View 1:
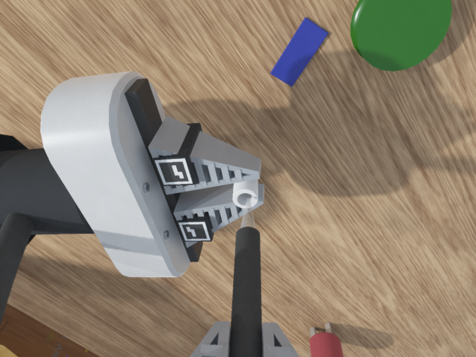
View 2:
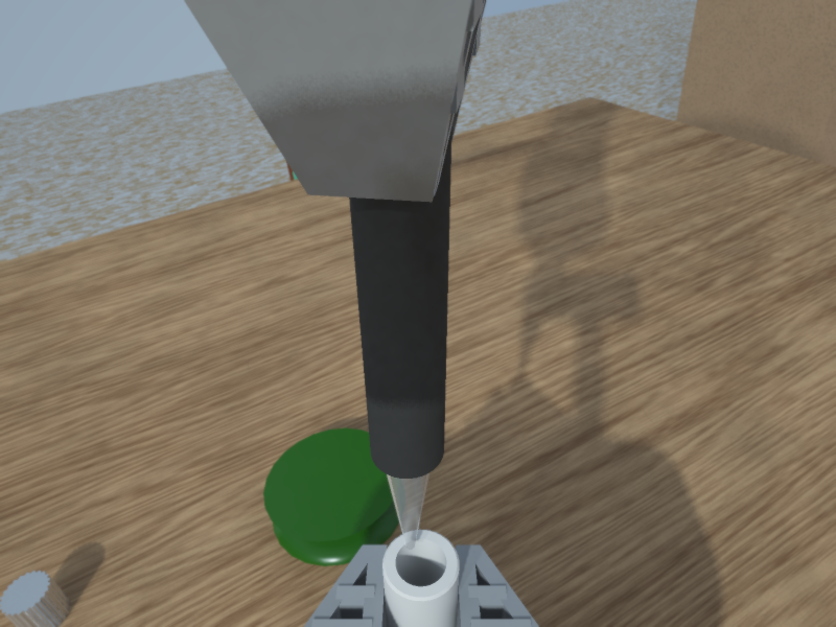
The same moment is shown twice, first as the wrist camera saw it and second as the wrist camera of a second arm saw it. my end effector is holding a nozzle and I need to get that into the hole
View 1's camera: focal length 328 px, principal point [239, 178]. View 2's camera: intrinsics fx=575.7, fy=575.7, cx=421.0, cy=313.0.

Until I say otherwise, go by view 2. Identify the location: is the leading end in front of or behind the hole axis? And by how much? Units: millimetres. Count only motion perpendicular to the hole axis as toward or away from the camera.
1.9 mm behind
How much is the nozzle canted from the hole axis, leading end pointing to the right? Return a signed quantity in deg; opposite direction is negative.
0
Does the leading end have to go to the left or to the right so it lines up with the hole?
right
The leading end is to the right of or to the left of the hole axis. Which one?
left
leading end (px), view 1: [248, 198]
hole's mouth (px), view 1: [245, 199]
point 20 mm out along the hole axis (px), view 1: [244, 228]
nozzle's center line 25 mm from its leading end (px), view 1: [247, 236]
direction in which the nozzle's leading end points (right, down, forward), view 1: [0.03, -0.62, 0.79]
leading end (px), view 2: [410, 545]
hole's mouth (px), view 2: [421, 562]
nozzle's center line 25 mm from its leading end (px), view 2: [407, 444]
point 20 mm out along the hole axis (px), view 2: [420, 485]
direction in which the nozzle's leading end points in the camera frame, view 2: [0.01, 0.82, 0.58]
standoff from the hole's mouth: 1.8 mm
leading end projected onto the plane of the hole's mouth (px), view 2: [410, 551]
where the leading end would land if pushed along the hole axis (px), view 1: [248, 196]
